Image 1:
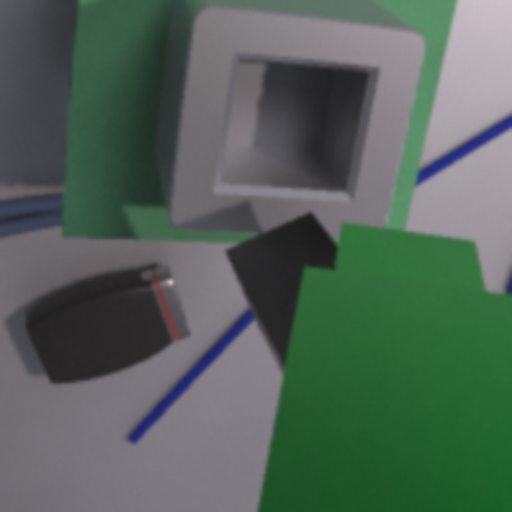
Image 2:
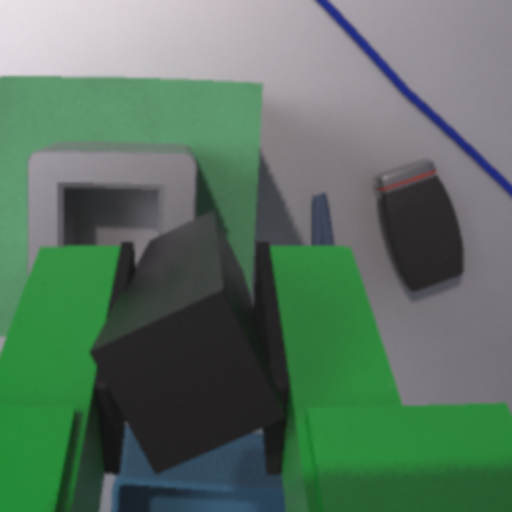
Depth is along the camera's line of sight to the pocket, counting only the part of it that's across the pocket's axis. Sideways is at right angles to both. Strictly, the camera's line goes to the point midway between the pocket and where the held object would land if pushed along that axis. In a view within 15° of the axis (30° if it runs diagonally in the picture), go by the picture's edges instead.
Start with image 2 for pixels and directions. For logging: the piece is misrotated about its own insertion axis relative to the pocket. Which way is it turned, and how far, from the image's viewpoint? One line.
counterclockwise 28 degrees

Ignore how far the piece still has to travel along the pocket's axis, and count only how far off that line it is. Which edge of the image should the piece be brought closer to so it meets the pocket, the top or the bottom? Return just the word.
top

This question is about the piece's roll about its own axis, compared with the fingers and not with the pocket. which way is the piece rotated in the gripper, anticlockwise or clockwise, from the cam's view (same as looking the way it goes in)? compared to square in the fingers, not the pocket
anticlockwise

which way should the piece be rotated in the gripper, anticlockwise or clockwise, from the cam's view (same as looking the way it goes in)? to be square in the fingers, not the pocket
clockwise

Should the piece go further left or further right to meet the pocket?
left

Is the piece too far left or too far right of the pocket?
right

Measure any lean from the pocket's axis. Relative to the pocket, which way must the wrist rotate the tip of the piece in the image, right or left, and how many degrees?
Left, 2 degrees

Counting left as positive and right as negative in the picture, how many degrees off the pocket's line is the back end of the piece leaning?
2°

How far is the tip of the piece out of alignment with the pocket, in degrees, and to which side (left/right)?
2 degrees, right

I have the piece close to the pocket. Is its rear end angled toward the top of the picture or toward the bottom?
Top

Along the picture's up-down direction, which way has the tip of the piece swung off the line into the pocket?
Downward
